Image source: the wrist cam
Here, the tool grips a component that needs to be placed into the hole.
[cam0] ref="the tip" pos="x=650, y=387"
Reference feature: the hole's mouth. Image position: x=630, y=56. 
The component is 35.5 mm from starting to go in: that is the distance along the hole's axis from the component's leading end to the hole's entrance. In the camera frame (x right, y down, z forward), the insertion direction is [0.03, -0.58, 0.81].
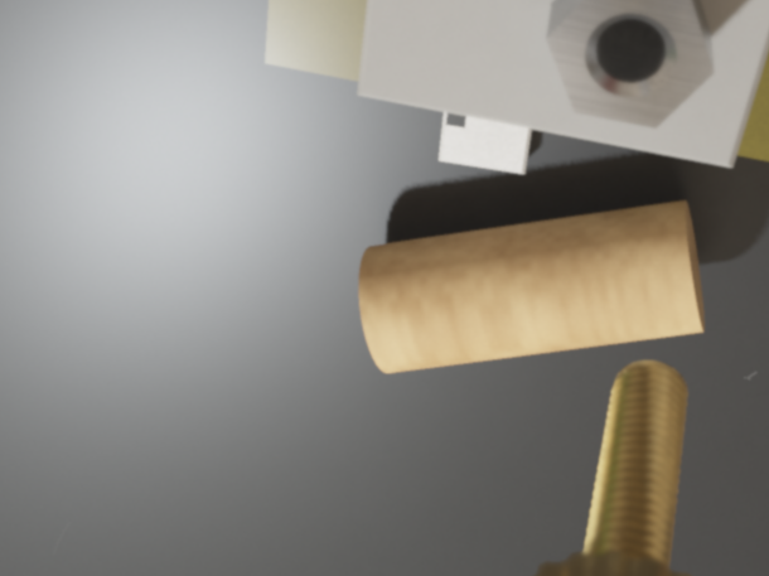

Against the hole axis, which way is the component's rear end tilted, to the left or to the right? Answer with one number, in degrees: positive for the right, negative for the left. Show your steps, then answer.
Tip at x=650, y=387
20 mm back along its center line: x=631, y=525
If it were straight, that would be at x=650, y=526
The difference has a component of 19.6 px to the left
At about 10.72 px/mm, that's 19.6 / 10.72 = 1.8 mm
Its rear end leans asin(1.8 / 20) = 5° that way, so its tip points to the right
Final answer: -5
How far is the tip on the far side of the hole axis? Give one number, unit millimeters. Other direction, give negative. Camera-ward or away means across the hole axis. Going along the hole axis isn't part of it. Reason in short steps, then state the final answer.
Tip at x=650, y=387, hole at x=630, y=56
Gap along the axis ≈ 35.5 mm
Pushed straight in, it lands at x=650, y=206
Its miss has a component of 150.3 px further from the camera
Scale that way ≈ 7.15 px/mm
Offset = 150.3 / 7.15 = 21.0 mm
Final answer: 21.0
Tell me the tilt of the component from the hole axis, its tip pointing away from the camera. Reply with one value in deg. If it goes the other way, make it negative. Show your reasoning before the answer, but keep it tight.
Tip at x=650, y=387
20 mm back along its center line: x=631, y=525
If it were straight, that would be at x=650, y=526
The difference has a component of 0.4 px further from the camera
At about 7.55 px/mm, that's 0.4 / 7.55 = 0.1 mm
Its rear end leans asin(0.1 / 20) = 0° that way
Final answer: 0
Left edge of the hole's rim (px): x=595, y=55
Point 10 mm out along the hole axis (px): x=629, y=95
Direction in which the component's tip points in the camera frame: [0.12, -0.58, 0.80]
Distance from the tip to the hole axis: 21.2 mm
